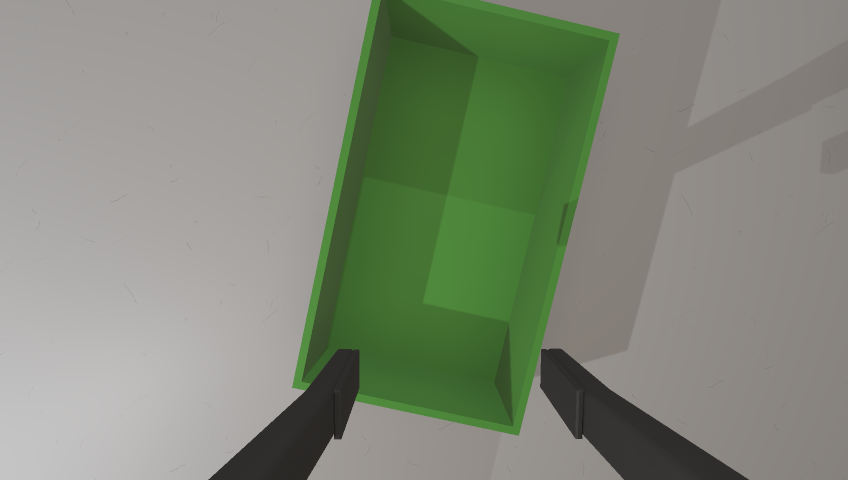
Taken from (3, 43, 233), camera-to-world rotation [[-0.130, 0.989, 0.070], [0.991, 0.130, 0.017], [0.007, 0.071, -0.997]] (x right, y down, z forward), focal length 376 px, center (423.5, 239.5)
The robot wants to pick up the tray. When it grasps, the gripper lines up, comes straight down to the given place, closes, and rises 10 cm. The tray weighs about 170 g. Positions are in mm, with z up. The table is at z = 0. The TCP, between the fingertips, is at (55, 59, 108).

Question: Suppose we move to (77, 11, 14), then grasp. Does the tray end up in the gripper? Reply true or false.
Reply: true
